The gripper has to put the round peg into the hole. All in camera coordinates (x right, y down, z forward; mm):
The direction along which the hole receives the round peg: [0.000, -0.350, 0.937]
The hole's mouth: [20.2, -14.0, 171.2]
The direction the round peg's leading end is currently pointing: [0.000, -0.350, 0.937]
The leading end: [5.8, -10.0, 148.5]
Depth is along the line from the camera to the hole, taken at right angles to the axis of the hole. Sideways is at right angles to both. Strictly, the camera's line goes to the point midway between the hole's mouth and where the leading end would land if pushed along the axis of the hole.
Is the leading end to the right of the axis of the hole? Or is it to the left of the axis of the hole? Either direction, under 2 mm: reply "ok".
Left
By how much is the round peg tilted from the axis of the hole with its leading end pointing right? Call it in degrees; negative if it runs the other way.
0.0
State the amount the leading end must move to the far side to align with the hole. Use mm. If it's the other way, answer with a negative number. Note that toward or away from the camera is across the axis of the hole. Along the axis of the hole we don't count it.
8.1
